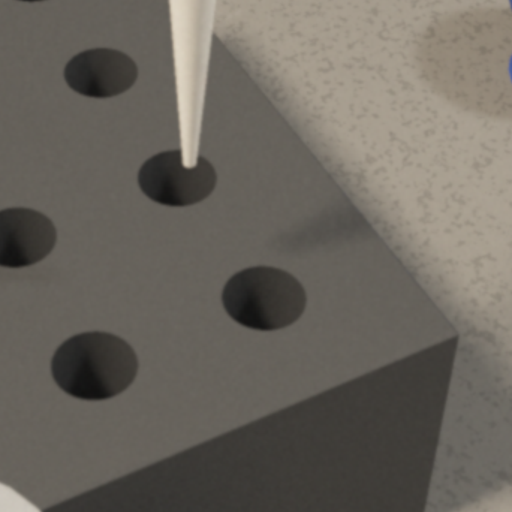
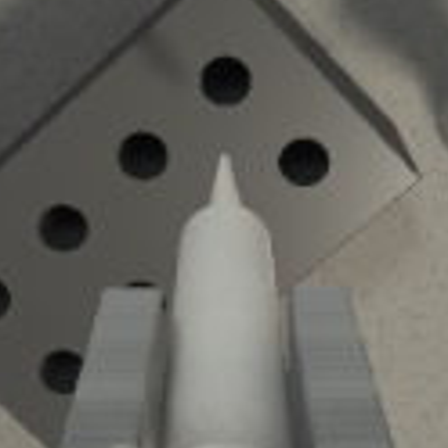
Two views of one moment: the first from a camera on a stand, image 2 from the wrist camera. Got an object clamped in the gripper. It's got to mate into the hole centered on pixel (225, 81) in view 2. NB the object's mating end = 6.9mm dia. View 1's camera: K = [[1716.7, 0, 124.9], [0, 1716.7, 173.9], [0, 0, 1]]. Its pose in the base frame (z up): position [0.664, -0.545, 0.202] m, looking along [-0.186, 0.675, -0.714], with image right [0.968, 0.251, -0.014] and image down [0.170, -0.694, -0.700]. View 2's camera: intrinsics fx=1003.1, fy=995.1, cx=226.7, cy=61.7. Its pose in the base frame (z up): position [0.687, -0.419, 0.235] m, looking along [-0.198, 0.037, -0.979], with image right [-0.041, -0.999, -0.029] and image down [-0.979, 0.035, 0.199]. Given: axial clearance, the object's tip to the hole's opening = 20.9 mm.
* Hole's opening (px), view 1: (264, 297)
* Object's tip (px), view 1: (189, 162)
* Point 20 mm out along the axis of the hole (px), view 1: (271, 182)
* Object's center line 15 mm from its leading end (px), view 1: (191, 67)
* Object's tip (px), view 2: (224, 158)
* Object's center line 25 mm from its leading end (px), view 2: (224, 204)
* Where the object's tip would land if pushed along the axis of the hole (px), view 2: (227, 127)
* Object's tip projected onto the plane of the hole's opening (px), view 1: (187, 283)

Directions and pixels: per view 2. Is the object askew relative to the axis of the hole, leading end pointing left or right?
Left

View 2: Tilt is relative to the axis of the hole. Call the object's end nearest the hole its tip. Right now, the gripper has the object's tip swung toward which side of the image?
Left

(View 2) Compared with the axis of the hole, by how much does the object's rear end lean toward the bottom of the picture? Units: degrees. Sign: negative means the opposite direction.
-0.6

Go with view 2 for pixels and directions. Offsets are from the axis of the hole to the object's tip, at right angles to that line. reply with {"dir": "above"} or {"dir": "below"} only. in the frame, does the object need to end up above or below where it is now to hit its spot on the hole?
{"dir": "above"}

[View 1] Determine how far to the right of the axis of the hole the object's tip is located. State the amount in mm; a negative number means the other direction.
-9.3

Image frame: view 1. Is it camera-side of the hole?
No.

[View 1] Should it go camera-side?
Yes.
